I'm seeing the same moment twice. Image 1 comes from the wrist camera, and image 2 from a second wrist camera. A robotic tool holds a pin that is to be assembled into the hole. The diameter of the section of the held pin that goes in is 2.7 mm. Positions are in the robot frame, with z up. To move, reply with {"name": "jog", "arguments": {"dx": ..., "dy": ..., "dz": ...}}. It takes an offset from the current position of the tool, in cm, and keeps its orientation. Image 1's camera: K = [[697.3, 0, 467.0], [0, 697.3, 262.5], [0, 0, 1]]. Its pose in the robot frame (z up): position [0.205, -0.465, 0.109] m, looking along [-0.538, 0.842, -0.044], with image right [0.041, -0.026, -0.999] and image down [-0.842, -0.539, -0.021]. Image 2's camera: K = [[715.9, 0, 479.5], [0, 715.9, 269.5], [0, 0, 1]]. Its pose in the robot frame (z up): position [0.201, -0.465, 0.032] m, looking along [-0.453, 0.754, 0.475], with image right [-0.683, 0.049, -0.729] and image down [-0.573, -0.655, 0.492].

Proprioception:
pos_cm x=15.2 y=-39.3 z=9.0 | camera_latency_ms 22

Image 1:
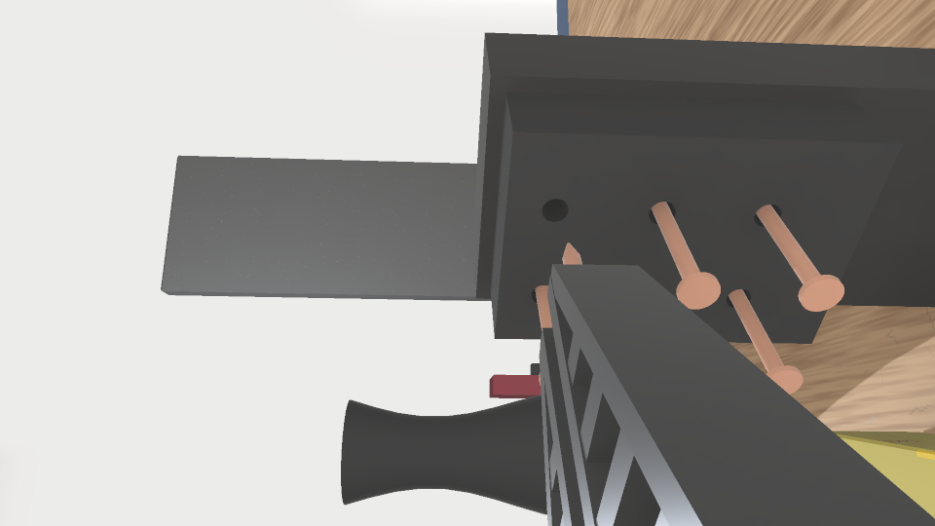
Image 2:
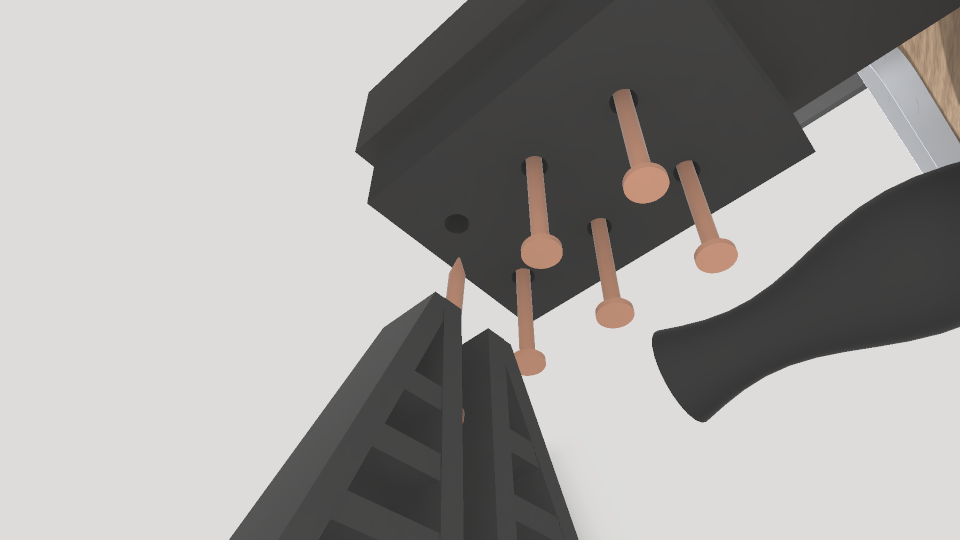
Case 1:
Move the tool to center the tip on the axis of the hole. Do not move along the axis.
{"name": "jog", "arguments": {"dx": 0.0, "dy": 0.0, "dz": 0.1}}
